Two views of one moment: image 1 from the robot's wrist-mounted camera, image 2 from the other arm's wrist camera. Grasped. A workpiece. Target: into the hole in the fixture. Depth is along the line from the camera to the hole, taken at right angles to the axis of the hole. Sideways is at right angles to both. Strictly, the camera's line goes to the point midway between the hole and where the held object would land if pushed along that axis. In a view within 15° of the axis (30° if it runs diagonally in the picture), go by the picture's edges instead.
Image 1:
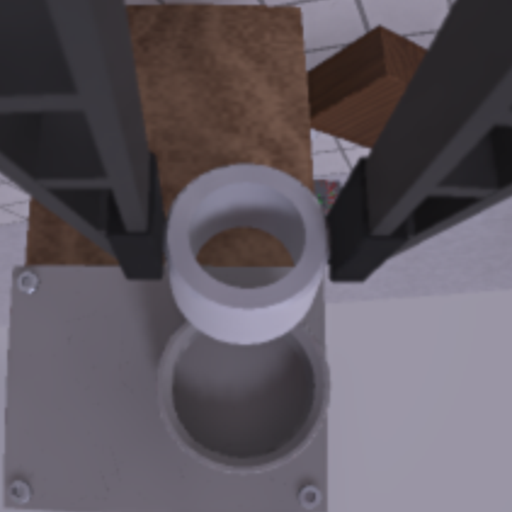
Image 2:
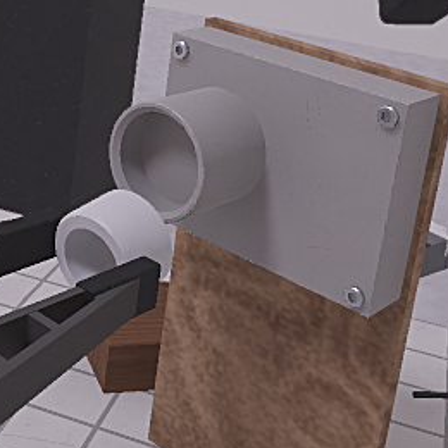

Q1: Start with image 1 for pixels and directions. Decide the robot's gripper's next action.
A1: Swing the workpiece's tail end 8.4 degrees down in the image, pivoting on its leading end. Shift the workpiece 25.5 mm down in the image. Then guide it straight in.
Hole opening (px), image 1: x=244, y=385
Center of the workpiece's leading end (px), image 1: x=244, y=272
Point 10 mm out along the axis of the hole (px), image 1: x=247, y=382
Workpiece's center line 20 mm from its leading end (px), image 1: x=247, y=235
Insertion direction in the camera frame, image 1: [0.00, 0.21, 0.98]
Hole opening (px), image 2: x=153, y=162
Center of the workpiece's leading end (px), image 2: x=132, y=237
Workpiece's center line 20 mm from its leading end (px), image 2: x=92, y=261
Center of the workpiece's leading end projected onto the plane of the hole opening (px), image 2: x=145, y=232
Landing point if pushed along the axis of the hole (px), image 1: x=242, y=279
